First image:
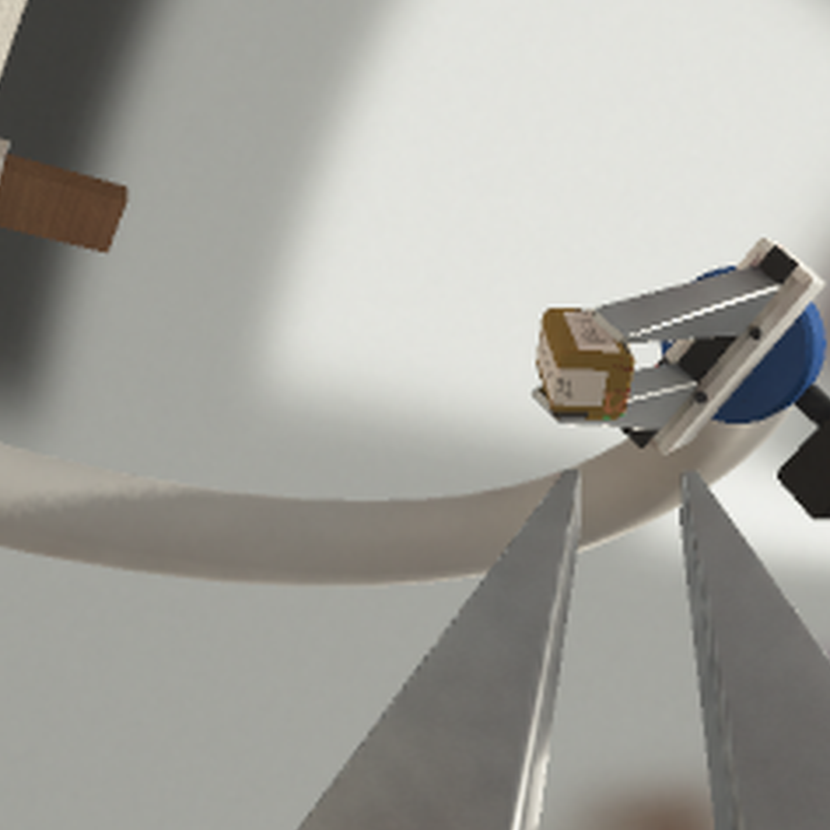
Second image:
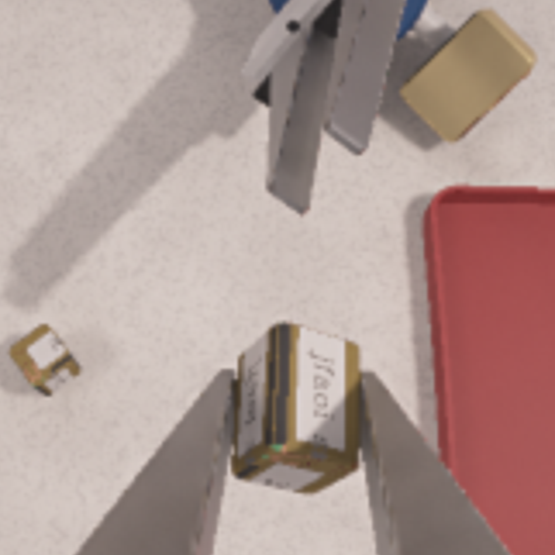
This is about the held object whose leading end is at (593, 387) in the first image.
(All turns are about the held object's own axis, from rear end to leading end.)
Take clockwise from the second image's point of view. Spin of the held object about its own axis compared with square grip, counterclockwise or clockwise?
clockwise
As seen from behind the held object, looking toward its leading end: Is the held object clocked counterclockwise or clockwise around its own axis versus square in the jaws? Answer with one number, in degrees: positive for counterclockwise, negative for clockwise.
-28.7
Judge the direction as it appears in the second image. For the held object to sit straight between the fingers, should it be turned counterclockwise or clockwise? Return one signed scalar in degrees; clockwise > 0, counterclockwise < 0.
-28.7
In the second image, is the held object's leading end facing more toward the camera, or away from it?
away
